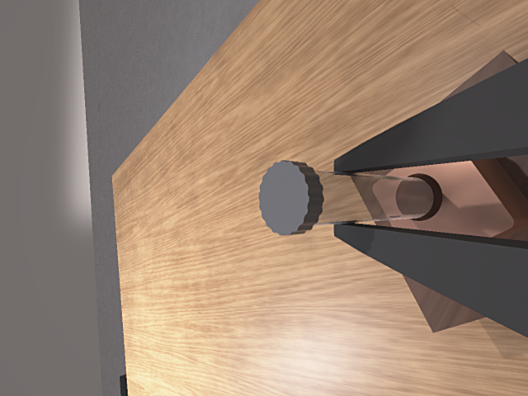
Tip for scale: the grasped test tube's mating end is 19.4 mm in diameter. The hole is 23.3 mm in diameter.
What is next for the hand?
It's lined up and straight, so push it straight in.
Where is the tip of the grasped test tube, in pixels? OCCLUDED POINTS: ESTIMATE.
[413, 197]
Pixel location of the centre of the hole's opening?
[417, 197]
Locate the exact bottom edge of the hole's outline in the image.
[417, 221]
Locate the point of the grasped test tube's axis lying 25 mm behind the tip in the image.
[385, 197]
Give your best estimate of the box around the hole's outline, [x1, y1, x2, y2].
[395, 173, 442, 220]
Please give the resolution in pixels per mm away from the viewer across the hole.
2.0
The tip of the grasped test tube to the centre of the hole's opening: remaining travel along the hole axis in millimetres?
3.4 mm
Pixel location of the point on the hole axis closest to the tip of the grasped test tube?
[414, 197]
